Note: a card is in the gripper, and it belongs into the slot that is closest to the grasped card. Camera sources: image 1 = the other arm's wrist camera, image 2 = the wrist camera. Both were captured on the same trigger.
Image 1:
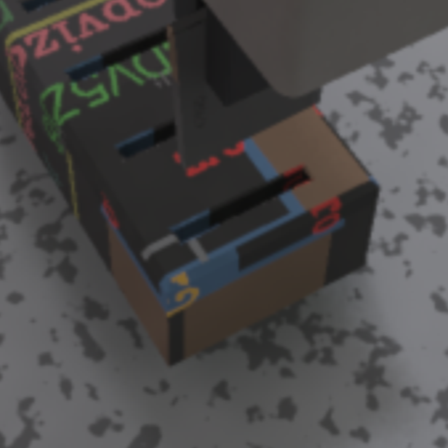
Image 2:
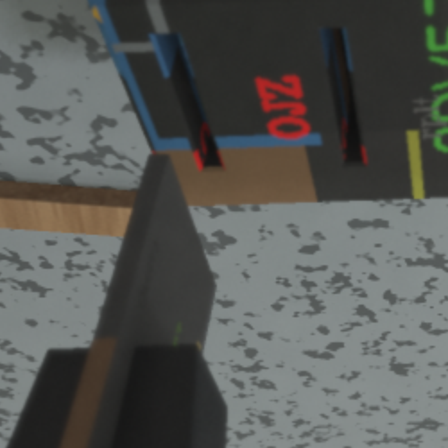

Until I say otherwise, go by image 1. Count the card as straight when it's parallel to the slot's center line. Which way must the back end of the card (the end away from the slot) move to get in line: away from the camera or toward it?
Away from the camera
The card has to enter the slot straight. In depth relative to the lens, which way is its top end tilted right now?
Toward the lens
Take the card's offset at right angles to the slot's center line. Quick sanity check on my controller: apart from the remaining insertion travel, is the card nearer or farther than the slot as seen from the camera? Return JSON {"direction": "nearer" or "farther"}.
{"direction": "farther"}
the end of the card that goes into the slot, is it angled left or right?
right
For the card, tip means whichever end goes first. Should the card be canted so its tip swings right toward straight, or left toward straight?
Left
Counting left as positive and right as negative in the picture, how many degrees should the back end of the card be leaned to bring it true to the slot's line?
-2°
